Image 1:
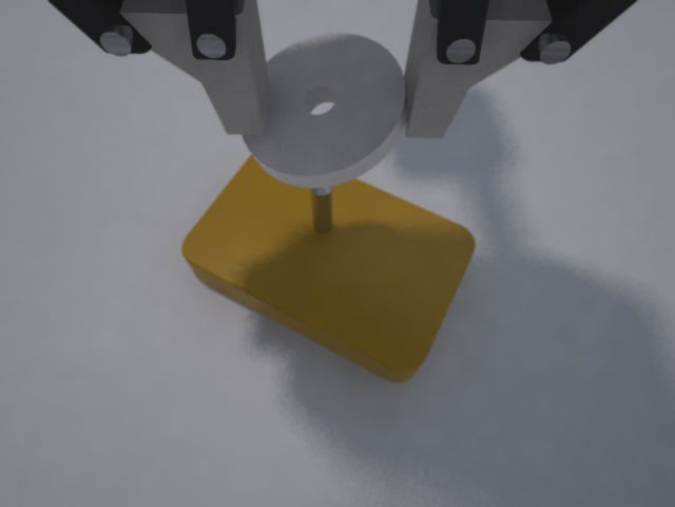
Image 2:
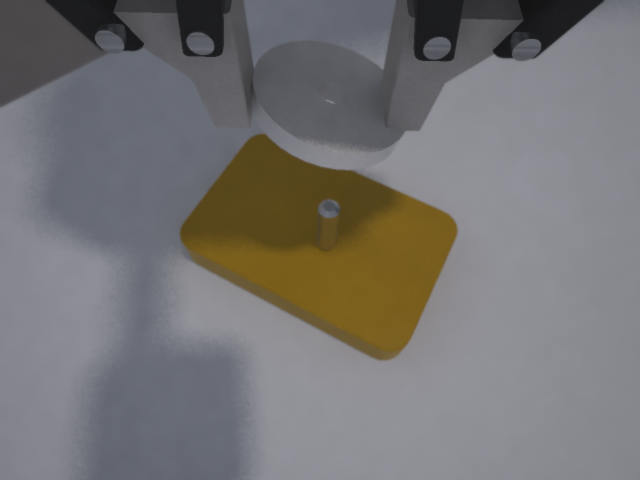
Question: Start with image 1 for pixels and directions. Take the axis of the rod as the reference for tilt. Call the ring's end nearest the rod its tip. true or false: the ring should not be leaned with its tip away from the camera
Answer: true
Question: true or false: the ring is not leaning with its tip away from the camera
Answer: false
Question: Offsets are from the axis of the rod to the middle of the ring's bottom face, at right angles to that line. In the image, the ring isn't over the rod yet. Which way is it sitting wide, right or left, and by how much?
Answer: Right, 1.3 mm
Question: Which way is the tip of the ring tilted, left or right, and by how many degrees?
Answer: Right, 14 degrees
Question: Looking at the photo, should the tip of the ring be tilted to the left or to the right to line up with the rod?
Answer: To the left.
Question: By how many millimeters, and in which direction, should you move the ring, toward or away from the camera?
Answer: 6.0 mm away from the camera
